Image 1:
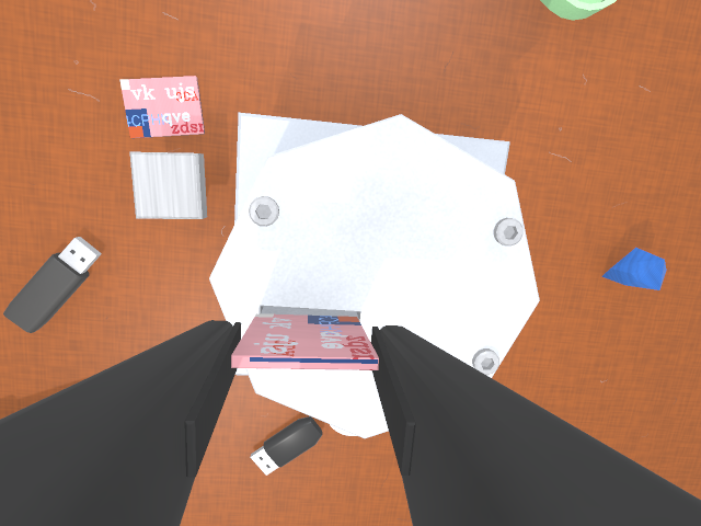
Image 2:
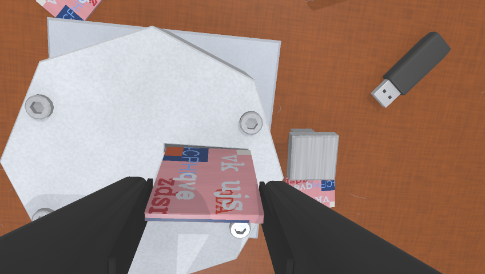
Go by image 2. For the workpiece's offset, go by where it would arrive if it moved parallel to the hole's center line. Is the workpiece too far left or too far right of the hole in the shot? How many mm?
Right, 1 mm
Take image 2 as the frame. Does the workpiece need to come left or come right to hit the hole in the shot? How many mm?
Left, 1 mm
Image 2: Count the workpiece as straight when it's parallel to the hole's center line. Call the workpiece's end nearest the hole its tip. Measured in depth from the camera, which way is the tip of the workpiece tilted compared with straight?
Toward the camera
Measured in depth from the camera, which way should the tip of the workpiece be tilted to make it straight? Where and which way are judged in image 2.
Away from the camera
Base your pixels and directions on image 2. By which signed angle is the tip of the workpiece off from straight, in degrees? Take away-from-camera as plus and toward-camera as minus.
-7°
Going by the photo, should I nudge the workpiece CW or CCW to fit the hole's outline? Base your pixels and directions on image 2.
Nudge it 2° CW.
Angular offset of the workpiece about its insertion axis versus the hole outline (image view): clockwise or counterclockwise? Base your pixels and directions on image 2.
counterclockwise
